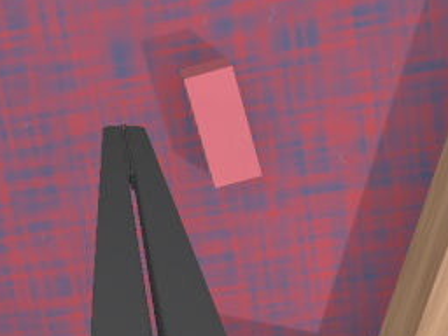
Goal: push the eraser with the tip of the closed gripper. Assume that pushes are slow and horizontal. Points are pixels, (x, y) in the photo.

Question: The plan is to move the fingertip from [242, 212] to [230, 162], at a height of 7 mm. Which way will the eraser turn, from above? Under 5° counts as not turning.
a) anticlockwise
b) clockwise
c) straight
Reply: c

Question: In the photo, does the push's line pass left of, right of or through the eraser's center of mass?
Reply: Through it

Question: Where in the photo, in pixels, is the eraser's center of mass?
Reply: [220, 122]

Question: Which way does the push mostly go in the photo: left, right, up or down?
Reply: up
